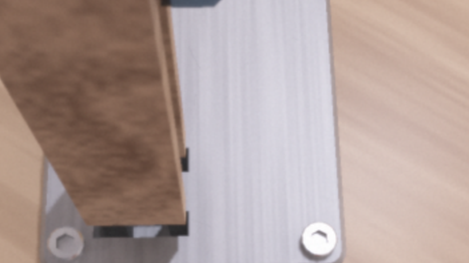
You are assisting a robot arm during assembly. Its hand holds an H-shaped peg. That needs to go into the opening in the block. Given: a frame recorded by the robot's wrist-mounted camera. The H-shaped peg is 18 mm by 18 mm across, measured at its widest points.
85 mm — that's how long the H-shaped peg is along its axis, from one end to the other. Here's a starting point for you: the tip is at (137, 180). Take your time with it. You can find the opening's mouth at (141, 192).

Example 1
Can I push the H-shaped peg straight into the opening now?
Yes. It's lined up and straight, so push it straight in.
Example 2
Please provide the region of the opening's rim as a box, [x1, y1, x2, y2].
[93, 147, 189, 237]
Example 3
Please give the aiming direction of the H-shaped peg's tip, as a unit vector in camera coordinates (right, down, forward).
[-0.01, 0.29, 0.96]
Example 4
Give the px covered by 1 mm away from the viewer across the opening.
4.8
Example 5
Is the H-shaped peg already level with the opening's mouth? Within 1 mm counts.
no
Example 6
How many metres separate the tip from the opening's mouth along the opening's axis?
0.0066 m
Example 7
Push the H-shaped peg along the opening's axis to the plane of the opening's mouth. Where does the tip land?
(141, 192)
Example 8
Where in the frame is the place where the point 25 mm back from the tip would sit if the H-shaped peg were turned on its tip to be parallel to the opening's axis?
(118, 121)
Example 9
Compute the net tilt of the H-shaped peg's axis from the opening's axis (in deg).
0
